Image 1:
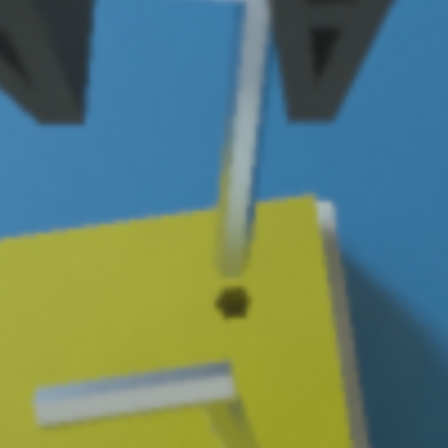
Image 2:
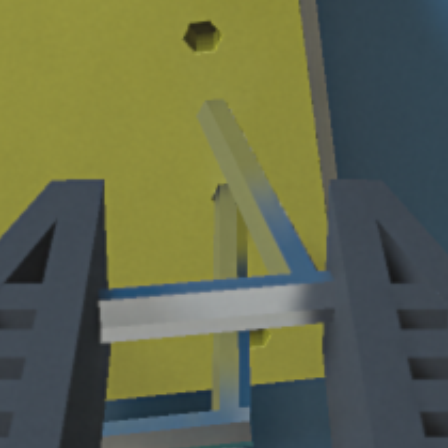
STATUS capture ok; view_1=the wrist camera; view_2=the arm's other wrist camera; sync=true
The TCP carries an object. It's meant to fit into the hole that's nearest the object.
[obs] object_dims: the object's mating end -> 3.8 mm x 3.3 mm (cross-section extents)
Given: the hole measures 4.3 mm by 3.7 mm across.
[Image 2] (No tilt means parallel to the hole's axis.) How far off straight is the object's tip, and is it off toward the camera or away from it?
12.9°, away from the camera
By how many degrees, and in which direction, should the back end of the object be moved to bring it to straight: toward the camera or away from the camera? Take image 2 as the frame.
12.9°, away from the camera
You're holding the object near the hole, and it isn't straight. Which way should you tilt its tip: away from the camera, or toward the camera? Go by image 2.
toward
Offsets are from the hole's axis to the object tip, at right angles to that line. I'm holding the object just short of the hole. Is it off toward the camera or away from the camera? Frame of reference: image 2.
It's off away from the camera.
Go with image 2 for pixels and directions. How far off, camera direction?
1 mm too far from the camera.
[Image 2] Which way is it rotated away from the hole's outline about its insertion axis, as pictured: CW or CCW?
CW
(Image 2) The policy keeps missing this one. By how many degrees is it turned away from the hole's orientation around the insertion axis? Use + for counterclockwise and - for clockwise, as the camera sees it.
-8.3°
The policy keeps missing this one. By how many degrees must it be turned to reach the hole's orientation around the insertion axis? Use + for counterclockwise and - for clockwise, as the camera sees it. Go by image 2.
8.3°
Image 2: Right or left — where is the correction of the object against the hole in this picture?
Left
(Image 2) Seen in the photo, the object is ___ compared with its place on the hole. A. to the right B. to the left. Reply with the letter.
A
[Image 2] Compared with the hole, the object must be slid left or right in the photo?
Left
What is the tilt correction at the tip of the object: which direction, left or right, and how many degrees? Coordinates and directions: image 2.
Right, 9.0°
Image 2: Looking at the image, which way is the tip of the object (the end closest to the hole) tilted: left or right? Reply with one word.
left
